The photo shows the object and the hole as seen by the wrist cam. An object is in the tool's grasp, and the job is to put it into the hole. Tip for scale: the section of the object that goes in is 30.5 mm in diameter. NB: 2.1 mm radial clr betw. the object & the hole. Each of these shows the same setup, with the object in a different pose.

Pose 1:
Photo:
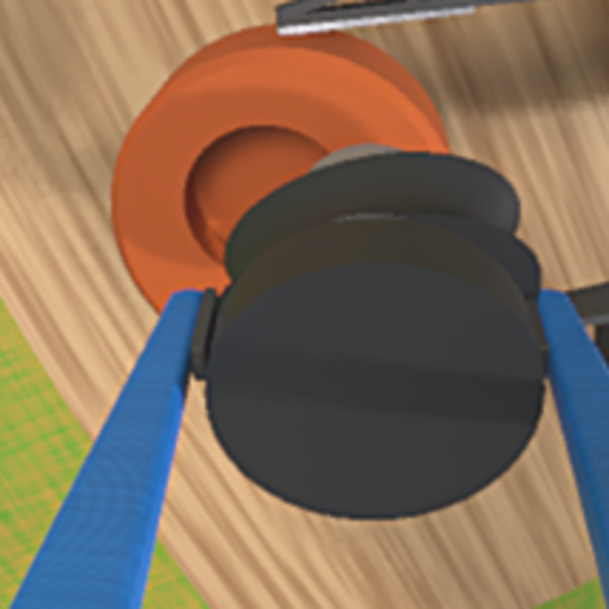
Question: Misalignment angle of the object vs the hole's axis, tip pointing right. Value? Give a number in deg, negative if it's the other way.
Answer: -2
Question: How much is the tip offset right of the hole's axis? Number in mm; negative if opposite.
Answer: 20.6
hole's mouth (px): (267, 205)
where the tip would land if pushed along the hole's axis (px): (370, 204)

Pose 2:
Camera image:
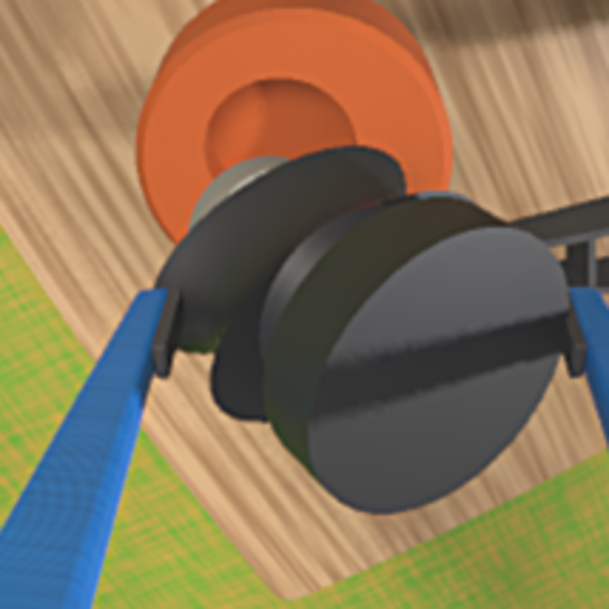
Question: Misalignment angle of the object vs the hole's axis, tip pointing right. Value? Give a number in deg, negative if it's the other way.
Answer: -31
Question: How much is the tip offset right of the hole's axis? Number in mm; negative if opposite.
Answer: -4.2
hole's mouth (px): (280, 149)
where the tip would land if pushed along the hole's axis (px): (261, 154)

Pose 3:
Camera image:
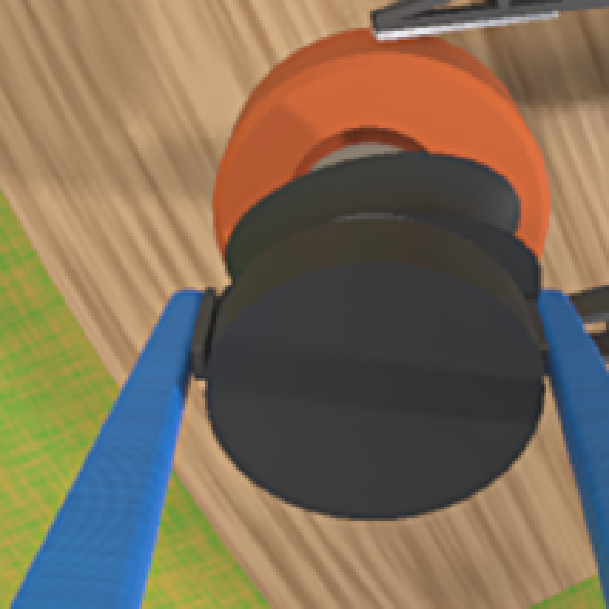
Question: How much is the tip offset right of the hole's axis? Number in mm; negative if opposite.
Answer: 0.2
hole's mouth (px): (368, 204)
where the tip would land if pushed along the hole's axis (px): (369, 187)

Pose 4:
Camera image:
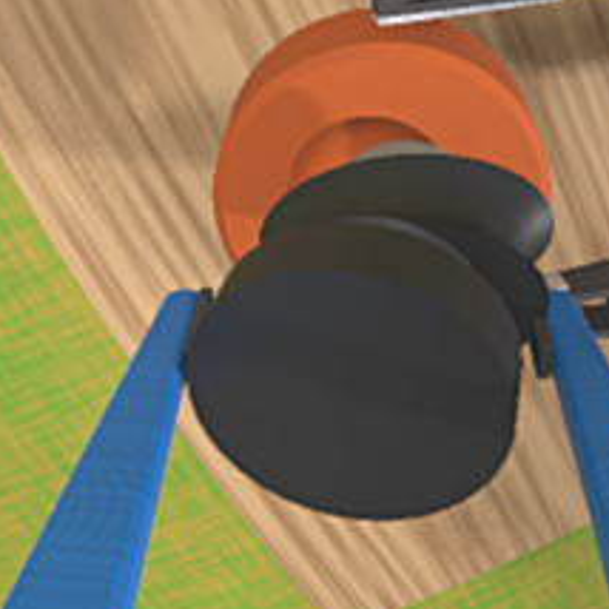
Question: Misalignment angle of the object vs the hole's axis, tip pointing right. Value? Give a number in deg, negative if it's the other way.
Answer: 12
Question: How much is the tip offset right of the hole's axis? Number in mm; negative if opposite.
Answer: 8.4
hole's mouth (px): (369, 191)
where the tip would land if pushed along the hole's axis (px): (408, 177)

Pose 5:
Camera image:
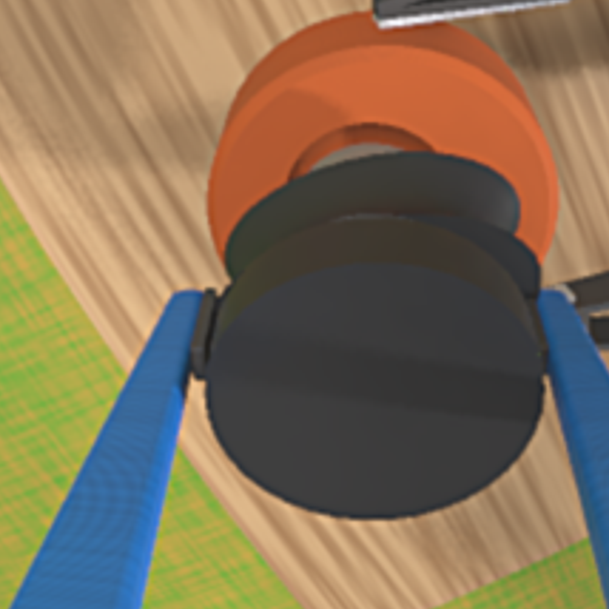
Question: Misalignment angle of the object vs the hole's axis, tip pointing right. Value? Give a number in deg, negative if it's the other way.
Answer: 0
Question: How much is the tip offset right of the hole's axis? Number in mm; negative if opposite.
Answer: 0.0
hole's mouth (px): (369, 201)
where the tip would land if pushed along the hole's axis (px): (369, 201)

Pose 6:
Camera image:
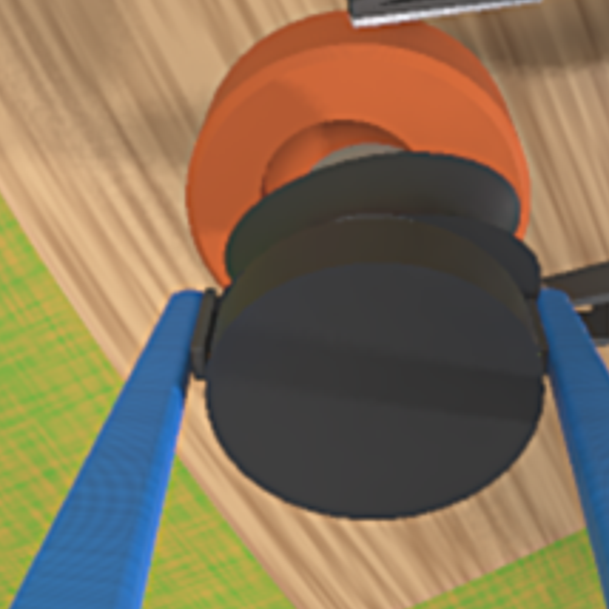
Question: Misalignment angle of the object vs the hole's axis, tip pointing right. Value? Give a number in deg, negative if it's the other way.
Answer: 0
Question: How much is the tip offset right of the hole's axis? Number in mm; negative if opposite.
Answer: 5.2
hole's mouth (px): (344, 196)
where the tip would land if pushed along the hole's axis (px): (369, 192)

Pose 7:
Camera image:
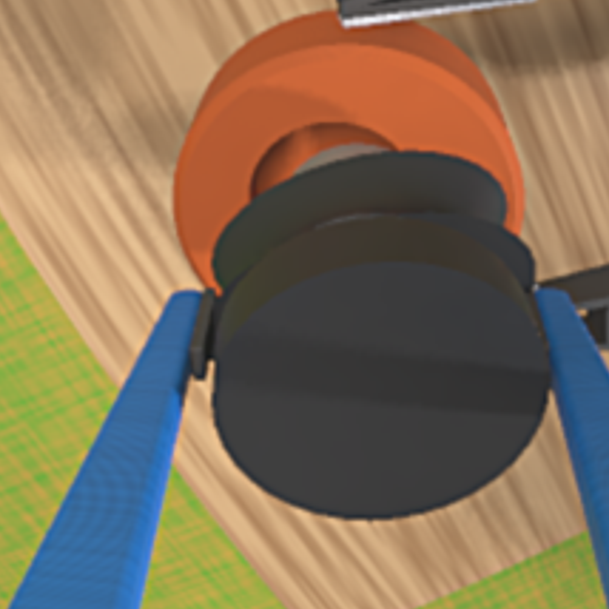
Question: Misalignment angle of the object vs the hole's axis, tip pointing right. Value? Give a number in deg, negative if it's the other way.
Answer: -4
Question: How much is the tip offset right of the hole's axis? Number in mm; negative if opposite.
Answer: 4.2
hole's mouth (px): (333, 200)
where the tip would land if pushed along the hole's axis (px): (354, 200)

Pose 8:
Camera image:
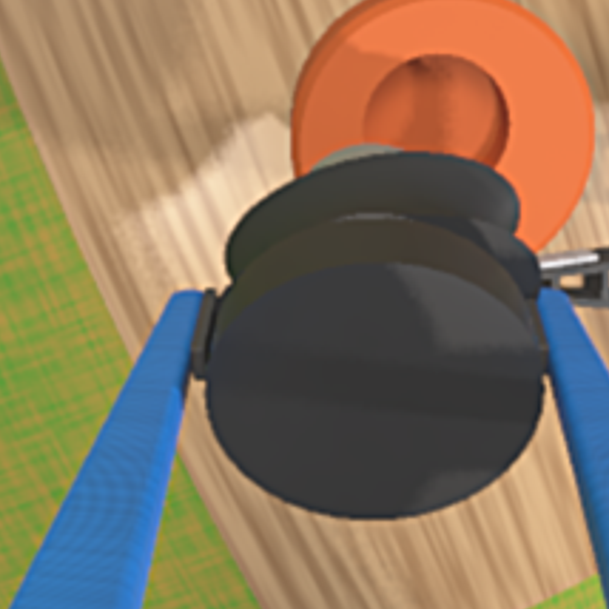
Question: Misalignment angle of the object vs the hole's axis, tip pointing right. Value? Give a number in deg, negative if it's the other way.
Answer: 4
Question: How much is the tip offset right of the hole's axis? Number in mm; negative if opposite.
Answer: -18.3
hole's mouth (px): (437, 127)
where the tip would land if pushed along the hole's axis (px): (358, 168)
